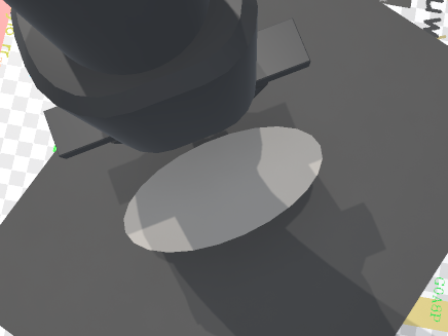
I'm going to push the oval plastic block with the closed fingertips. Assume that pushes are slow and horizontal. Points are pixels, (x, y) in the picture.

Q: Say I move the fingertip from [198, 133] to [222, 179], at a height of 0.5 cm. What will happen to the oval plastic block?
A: It slides along with almost no turn.
